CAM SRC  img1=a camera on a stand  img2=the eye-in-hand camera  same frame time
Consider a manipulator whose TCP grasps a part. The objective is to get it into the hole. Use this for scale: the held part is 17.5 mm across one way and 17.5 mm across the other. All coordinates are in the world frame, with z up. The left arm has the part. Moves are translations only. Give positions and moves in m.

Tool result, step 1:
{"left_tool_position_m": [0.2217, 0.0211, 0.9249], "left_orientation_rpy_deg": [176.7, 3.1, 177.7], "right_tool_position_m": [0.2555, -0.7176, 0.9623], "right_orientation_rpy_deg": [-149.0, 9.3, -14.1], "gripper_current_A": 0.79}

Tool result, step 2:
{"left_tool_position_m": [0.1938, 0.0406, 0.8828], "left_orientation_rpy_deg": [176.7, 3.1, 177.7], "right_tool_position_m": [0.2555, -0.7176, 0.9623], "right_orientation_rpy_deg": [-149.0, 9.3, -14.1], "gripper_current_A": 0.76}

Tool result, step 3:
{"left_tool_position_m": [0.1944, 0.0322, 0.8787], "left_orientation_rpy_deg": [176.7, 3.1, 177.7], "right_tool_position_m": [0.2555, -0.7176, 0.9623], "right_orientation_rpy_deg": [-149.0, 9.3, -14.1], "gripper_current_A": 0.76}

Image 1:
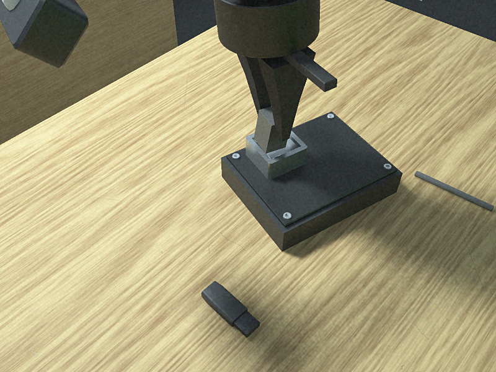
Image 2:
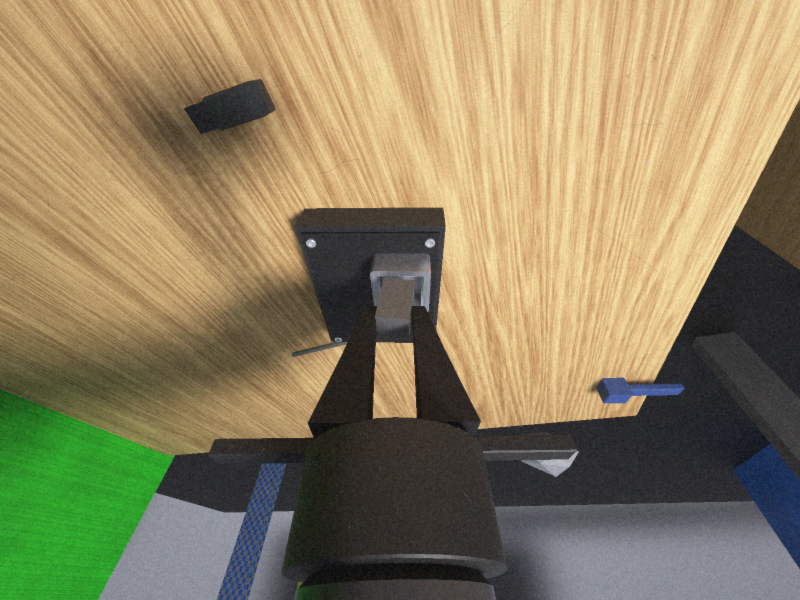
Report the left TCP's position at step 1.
[0.2217, 0.0211, 0.9249]
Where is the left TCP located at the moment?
[0.1944, 0.0322, 0.8787]
